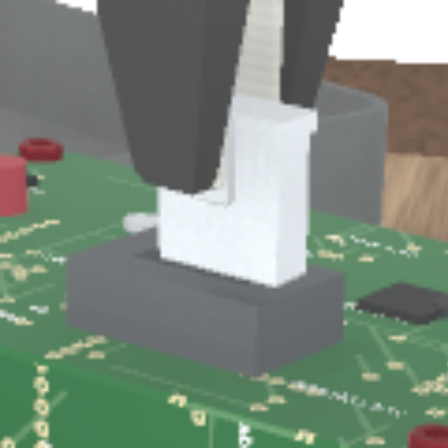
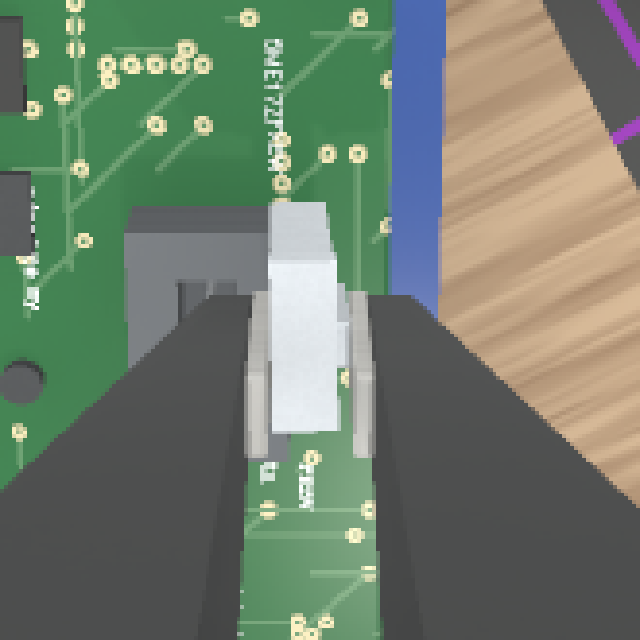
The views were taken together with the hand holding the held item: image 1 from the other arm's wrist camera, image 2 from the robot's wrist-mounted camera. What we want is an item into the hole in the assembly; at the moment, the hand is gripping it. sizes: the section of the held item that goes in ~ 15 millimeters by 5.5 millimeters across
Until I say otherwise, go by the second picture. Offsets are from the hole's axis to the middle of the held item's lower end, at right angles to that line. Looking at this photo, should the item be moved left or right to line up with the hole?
It should be moved left.
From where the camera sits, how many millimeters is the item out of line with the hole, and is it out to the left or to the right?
8.4 mm, to the right
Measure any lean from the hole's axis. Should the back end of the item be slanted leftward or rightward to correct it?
It should be slanted leftward.
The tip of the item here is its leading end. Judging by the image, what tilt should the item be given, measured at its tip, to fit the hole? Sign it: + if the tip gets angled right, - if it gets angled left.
2.2°
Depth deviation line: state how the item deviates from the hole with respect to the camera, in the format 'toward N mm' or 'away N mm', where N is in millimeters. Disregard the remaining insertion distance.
toward 11.3 mm
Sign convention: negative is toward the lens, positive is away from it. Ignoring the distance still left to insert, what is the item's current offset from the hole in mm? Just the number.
-11.3
